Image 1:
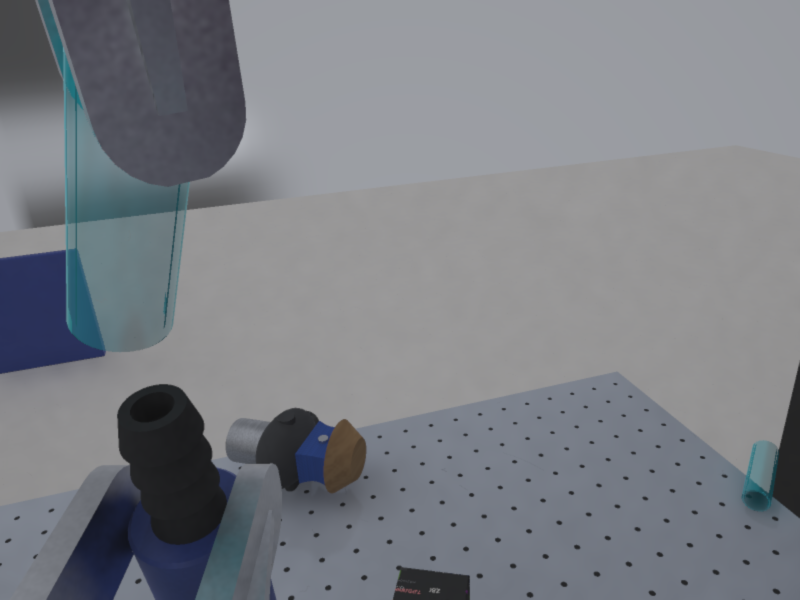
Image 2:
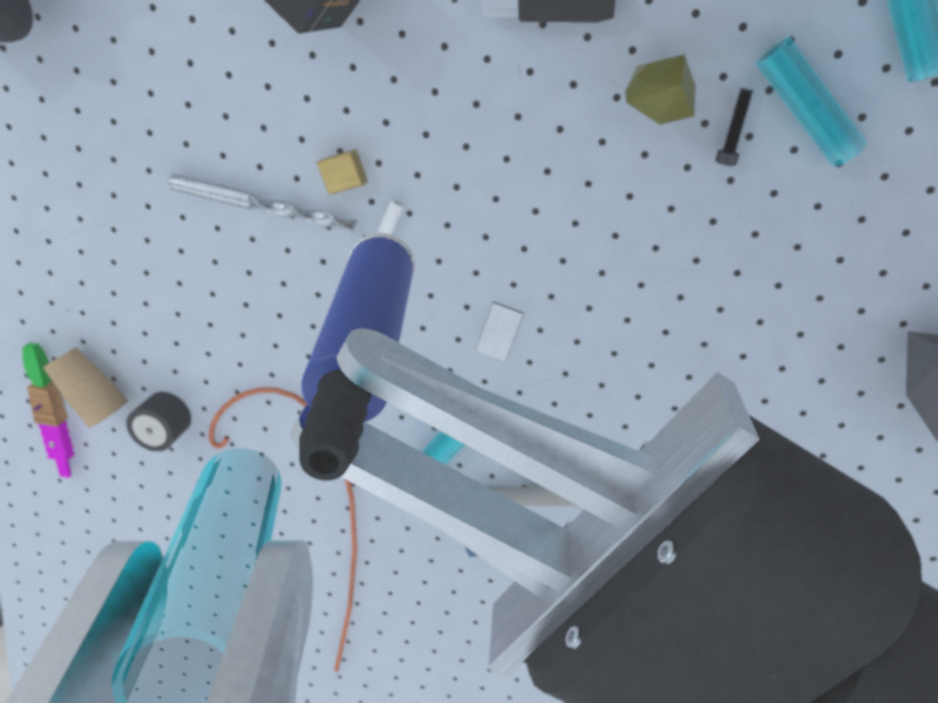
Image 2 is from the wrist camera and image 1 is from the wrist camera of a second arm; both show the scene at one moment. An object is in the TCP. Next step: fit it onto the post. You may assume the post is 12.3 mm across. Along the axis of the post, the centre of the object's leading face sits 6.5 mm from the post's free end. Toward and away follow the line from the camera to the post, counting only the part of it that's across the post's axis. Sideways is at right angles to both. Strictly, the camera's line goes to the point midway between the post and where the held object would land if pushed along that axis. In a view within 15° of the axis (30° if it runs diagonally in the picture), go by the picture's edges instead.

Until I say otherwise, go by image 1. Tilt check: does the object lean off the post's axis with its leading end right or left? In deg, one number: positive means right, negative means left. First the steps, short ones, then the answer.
Leading end at (121, 319)
20 mm back along its center line: (127, 210)
If it were straight, that would be at (80, 203)
The difference has a component of 41.7 px right
At about 7.96 px/mm, that's 41.7 / 7.96 = 5.2 mm
Its back end leans asin(5.2 / 20) = 15° that way, so its leading end points left
Answer: -15
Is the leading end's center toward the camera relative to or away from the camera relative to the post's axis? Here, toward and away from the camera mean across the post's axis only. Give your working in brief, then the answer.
Image 1: leading end at (121, 319), post at (152, 406)
Image 2: leading end at (240, 484), post at (323, 462)
Let g be the gap along the axis, d the offset away from image 1's camera, and s the offset to the right in image 1
s ≈ 0.1 mm
In image 1 it looks 14.3 mm out along the axis: 0.76 g + 0.65 d = 14.3
In image 2 it looks -13.7 mm across the axis (right is positive): -0.95 d - 0.31 s = -13.7
Solving: g = 6.5 mm, d = 14.4 mm
Answer: Away
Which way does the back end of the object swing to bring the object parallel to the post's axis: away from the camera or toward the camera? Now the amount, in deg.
11° away
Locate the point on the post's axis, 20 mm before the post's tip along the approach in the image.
(112, 293)
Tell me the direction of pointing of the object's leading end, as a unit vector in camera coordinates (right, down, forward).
[-0.30, 0.77, 0.56]
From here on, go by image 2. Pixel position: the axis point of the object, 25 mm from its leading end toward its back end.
(218, 555)
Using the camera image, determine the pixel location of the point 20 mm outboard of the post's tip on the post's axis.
(301, 538)
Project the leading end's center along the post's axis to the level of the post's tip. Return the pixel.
(250, 461)
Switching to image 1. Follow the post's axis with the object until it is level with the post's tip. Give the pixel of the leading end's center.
(133, 351)
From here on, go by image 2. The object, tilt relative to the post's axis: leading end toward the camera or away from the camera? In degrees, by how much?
18° away
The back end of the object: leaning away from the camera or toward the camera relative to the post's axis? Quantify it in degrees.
18° toward
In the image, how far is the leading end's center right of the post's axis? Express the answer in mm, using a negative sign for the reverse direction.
-13.4
